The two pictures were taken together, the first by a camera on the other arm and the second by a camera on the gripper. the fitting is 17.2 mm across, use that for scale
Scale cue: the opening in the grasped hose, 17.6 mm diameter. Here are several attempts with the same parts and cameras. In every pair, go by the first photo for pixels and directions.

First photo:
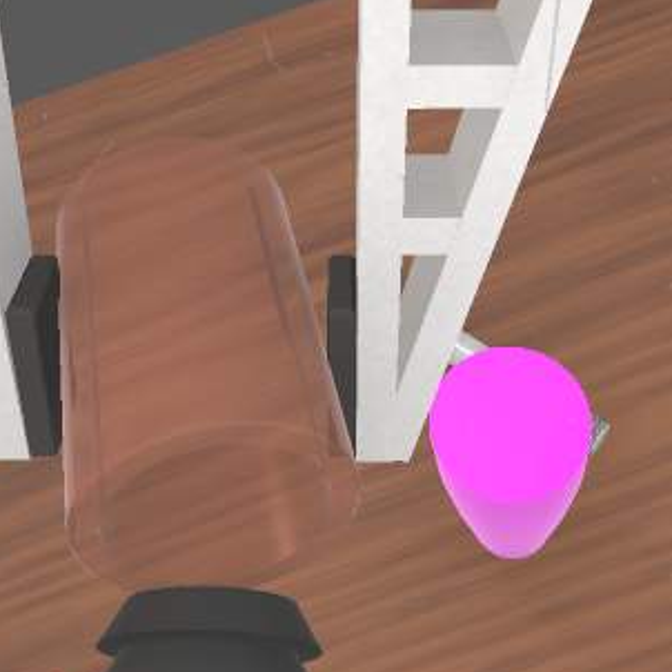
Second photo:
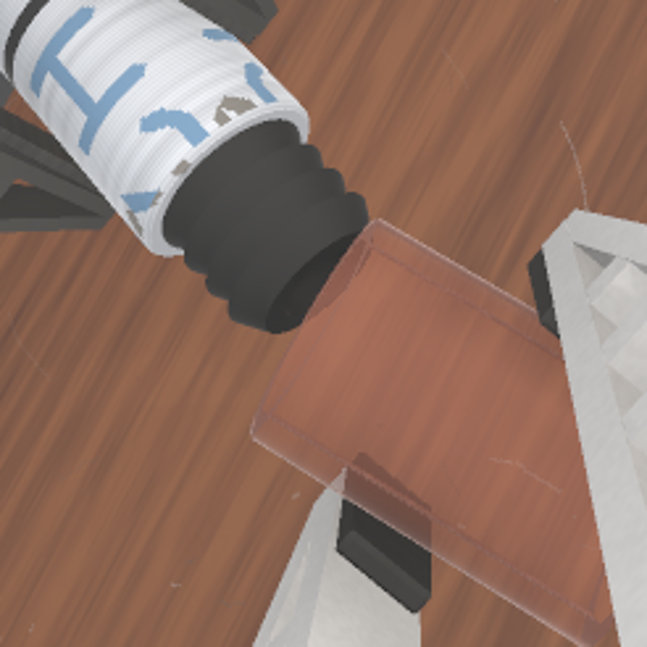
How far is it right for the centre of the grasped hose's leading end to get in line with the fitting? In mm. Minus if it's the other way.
0.0
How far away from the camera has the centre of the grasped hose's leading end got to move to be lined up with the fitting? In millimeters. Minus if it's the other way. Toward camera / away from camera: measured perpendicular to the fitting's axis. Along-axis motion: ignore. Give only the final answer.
7.0
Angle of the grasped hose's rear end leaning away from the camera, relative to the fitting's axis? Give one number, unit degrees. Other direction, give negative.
18.3
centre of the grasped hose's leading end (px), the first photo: (217, 518)
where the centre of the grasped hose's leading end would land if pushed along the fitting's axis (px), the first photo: (213, 585)
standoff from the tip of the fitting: 4.8 mm

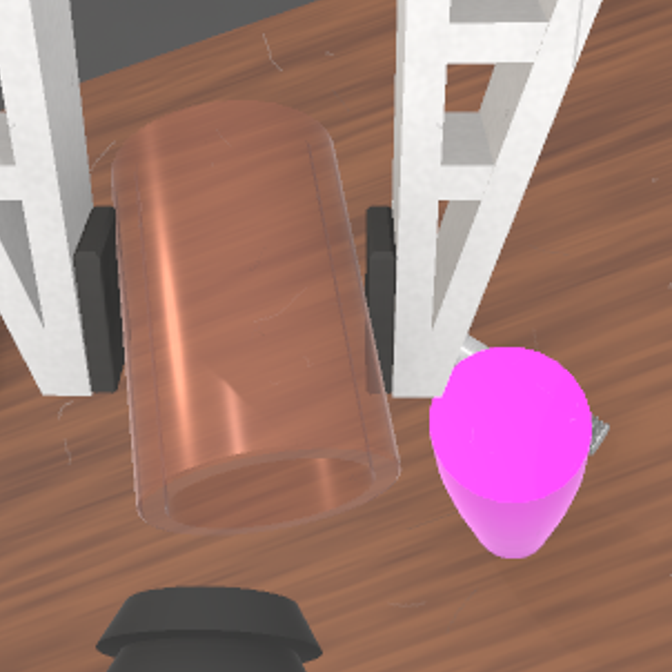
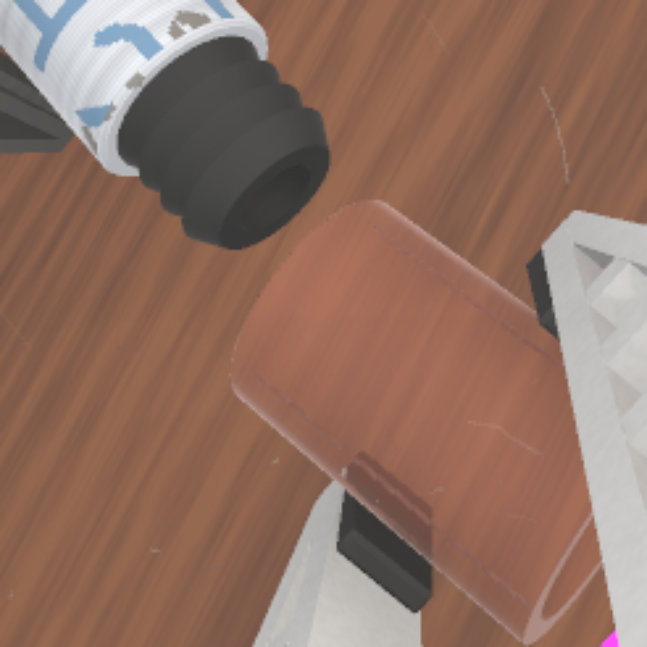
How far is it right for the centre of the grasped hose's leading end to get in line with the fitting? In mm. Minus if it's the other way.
-4.3
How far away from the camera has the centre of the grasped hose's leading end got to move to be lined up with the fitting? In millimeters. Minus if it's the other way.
-0.9
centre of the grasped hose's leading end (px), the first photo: (271, 495)
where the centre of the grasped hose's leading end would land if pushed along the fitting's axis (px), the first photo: (267, 609)
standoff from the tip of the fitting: 9.0 mm

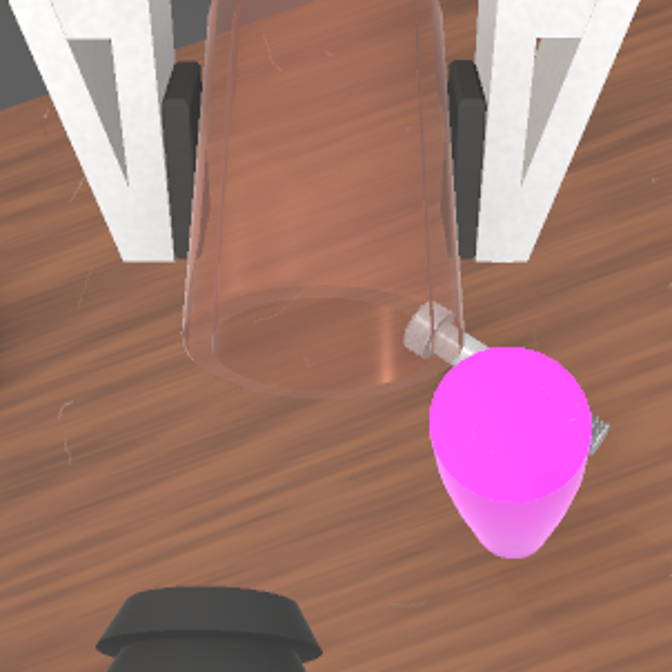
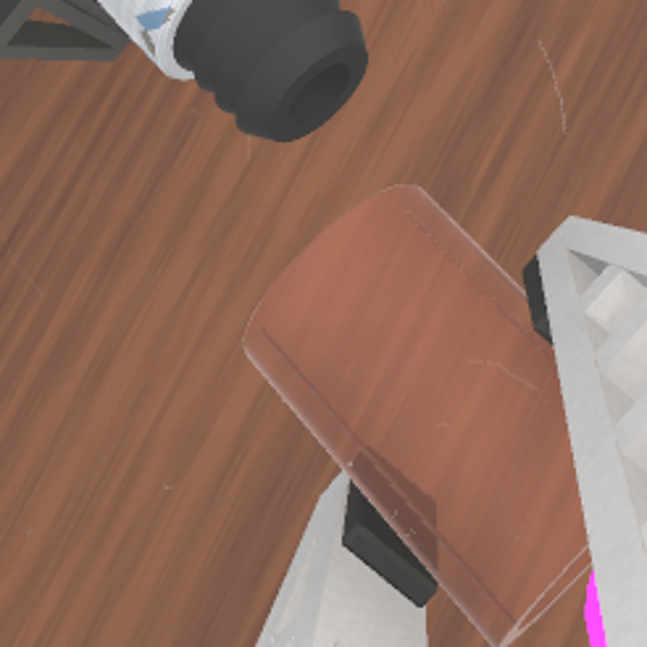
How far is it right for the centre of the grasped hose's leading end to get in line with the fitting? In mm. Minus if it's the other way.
-7.9
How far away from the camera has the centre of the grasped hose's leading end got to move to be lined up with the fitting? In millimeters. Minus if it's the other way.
10.4
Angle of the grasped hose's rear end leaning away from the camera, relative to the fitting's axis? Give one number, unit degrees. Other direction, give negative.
0.0
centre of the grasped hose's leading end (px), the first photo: (322, 348)
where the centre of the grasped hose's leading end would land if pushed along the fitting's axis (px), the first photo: (321, 576)
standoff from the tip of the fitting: 17.3 mm

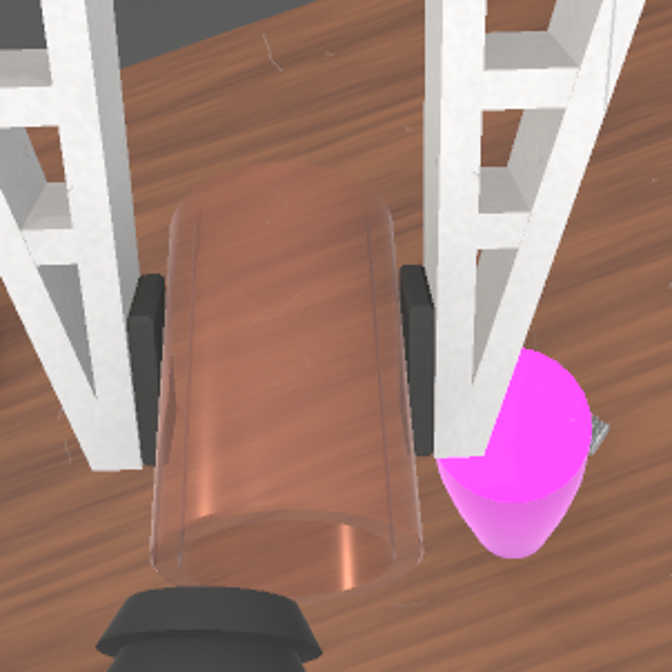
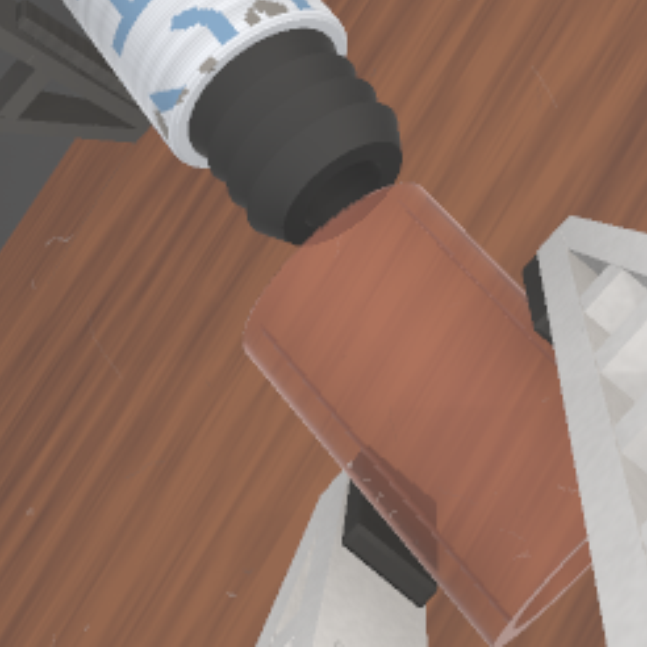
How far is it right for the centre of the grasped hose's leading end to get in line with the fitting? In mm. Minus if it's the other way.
-5.8
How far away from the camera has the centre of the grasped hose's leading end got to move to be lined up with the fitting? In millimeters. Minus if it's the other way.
-1.4
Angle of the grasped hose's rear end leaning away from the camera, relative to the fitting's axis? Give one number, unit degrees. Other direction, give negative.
6.2
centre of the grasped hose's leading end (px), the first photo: (287, 561)
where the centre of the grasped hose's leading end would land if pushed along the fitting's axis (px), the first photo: (286, 611)
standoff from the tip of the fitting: 3.8 mm
